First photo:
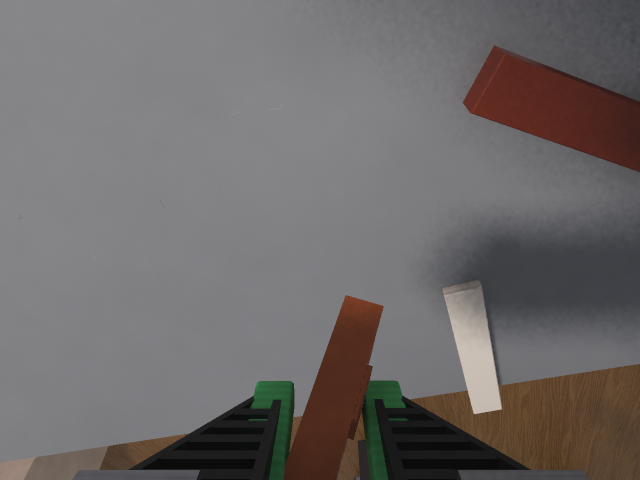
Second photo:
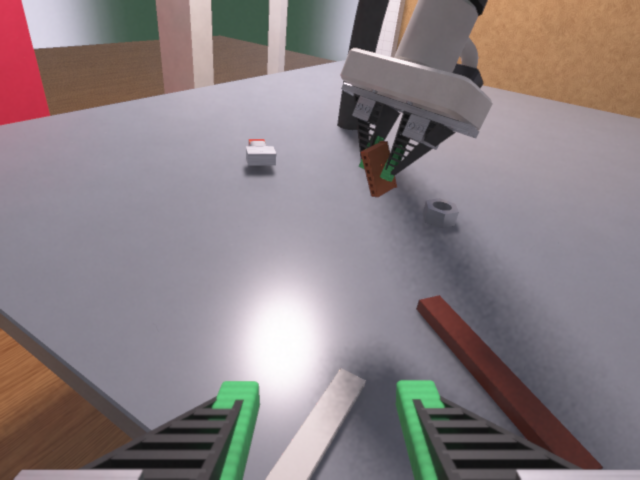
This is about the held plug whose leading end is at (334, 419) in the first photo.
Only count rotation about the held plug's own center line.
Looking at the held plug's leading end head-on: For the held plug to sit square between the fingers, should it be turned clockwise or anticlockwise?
clockwise
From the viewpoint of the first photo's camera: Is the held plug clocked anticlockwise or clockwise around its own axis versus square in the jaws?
clockwise
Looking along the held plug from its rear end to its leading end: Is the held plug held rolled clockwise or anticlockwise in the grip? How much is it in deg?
clockwise, 19 degrees
